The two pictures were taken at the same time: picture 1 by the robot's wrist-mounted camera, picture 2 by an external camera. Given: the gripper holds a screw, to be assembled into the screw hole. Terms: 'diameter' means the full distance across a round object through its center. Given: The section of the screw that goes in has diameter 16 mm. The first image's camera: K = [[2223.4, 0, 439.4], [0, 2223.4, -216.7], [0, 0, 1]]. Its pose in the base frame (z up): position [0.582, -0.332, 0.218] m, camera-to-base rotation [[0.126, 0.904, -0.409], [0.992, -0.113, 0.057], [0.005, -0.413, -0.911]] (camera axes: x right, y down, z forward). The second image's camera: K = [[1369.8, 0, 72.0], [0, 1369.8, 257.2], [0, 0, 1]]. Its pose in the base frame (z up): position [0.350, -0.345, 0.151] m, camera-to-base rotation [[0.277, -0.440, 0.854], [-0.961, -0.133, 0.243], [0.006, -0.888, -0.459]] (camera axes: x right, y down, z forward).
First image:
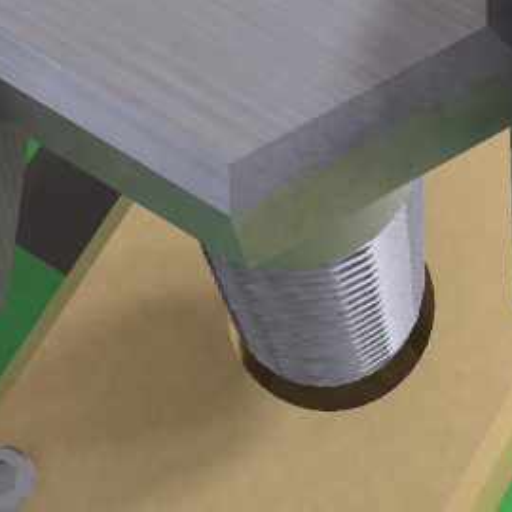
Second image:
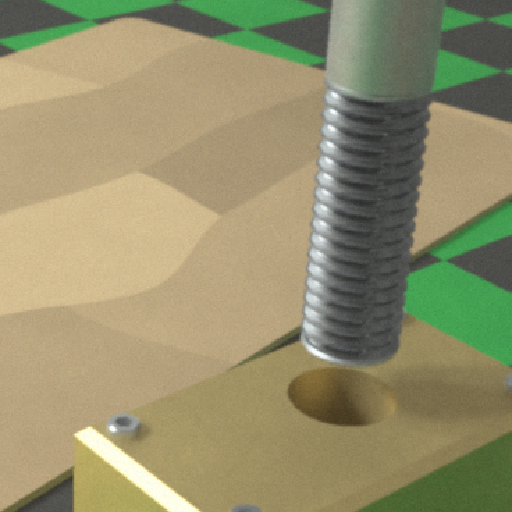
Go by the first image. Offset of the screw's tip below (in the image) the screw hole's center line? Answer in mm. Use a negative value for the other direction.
0.7
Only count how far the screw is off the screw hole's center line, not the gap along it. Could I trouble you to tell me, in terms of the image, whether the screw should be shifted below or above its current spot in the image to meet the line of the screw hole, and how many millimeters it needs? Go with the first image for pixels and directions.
Above, 0.7 mm
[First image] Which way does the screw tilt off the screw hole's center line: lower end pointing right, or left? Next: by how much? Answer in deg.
0°
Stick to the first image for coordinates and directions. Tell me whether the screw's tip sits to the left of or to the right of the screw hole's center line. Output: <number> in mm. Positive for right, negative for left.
0.0
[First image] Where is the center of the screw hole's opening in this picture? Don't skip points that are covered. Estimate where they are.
(331, 304)
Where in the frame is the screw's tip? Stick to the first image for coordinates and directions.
(325, 289)
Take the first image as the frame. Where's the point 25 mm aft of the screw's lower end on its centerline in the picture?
(310, 217)
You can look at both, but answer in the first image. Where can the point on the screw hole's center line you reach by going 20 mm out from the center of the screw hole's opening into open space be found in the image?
(320, 252)
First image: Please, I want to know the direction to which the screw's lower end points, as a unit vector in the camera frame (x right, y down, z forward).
[-0.01, 0.41, 0.91]
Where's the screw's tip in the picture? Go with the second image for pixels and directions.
(348, 344)
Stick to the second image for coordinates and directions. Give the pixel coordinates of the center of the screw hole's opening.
(341, 396)
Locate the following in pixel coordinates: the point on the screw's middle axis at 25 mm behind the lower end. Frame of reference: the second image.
(365, 202)
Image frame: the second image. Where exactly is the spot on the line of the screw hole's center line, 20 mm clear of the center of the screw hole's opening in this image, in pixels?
(354, 288)
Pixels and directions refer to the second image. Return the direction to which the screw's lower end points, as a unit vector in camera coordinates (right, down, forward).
[-0.01, 0.89, 0.46]
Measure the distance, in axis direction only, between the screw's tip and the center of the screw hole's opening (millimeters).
9.5 mm
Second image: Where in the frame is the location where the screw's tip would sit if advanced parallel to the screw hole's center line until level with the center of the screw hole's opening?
(343, 394)
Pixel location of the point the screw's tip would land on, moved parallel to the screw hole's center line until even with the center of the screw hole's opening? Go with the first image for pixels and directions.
(330, 312)
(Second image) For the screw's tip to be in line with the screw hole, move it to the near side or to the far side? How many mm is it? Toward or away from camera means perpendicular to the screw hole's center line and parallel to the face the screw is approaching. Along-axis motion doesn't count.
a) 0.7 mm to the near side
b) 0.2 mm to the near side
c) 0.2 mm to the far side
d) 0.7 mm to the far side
a
